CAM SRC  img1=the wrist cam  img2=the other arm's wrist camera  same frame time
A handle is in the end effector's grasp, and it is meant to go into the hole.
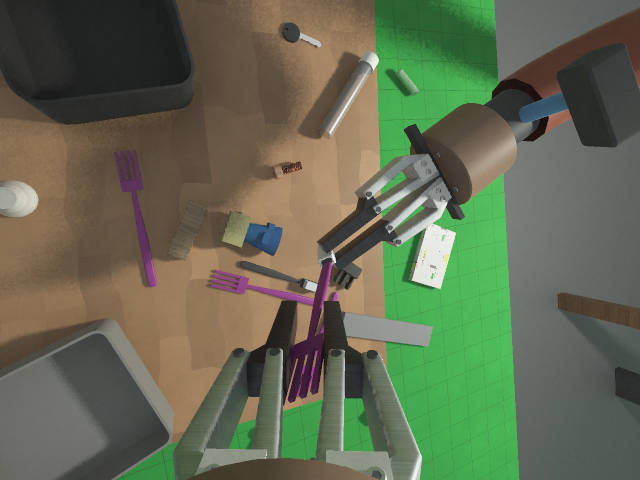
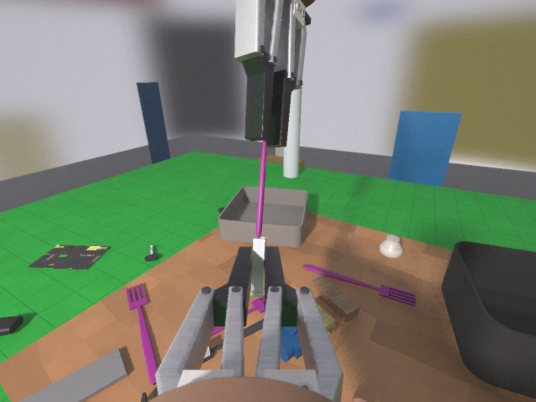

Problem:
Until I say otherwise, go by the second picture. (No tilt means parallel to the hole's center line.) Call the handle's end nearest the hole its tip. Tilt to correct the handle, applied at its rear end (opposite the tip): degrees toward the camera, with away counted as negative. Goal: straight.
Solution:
7°

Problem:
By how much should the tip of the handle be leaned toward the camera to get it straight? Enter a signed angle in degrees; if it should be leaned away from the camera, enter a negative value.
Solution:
-7°

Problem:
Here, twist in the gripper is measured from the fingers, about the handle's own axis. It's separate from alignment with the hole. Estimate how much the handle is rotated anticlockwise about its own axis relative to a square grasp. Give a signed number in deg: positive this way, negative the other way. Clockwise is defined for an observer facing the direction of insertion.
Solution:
31

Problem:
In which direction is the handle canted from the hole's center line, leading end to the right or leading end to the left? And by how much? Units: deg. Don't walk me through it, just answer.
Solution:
1° left

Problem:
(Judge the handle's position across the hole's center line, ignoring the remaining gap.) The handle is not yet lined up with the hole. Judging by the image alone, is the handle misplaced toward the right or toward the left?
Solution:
Toward the left

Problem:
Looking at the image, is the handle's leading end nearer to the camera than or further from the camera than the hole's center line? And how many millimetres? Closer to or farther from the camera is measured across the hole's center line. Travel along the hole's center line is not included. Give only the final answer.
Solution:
0.3 mm further

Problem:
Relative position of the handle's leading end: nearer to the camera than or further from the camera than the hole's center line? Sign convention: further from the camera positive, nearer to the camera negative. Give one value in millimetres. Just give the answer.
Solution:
0.3
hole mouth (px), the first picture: (326, 261)
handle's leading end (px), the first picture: (327, 263)
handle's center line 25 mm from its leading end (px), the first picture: (324, 277)
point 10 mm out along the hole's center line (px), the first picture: (326, 266)
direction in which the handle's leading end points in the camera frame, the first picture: [0.11, -0.32, 0.94]
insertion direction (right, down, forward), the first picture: [0.00, -0.27, 0.96]
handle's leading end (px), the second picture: (258, 236)
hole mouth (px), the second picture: (260, 237)
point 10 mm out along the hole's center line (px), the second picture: (261, 223)
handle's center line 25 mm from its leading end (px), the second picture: (260, 202)
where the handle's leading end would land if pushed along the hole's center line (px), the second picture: (258, 237)
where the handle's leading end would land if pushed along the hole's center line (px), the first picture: (327, 263)

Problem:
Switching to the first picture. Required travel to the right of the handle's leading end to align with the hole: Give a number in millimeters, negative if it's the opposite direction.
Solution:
-0.6

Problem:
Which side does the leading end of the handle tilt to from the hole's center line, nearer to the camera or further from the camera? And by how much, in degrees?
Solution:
3° nearer
